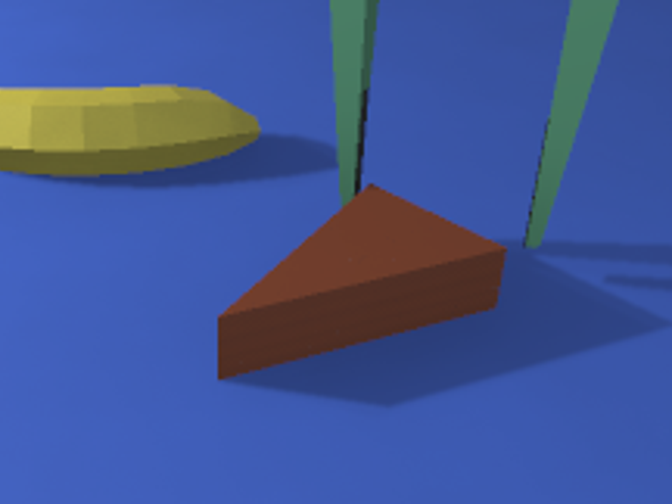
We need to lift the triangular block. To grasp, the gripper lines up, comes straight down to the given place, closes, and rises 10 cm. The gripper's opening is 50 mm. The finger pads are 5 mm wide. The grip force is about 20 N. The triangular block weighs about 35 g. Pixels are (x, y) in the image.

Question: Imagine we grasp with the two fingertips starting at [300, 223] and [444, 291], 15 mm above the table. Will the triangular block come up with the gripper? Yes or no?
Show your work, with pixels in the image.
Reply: Way in: clear.
The fingers overlap it by 5 mm from their tips.
Width at the pads: 34 mm
Once gripped, the pads press on it about 15° from head-on.
Weight: about 35 g
Center of mass: [367, 275], 2 mm horizontally from the middle of where it's gripped
The pads can hold that.
Answer: Yes
